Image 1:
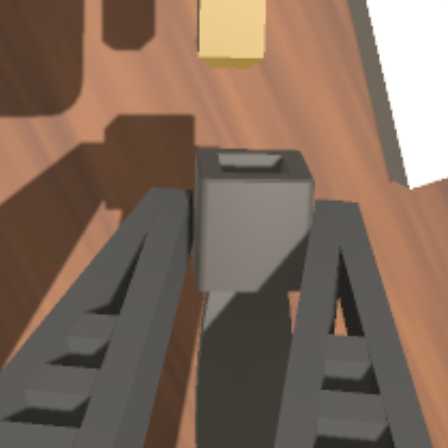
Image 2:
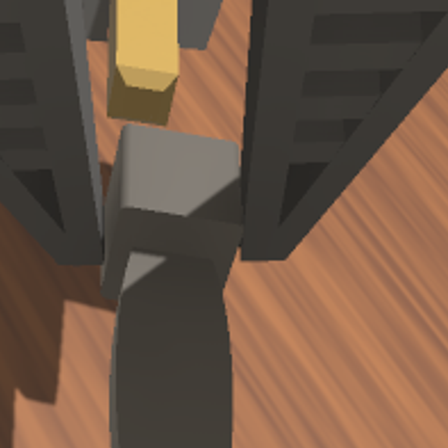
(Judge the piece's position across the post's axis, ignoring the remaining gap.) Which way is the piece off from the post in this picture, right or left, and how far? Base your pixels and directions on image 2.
Right, 2.8 mm
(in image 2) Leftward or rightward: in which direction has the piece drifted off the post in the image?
Rightward
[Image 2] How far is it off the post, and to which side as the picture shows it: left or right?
2.8 mm to the right
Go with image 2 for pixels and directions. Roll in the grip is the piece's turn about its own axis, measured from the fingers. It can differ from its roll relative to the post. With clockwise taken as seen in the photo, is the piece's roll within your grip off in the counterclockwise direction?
No
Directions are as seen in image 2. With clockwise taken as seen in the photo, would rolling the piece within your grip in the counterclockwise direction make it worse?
No
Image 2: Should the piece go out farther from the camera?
No
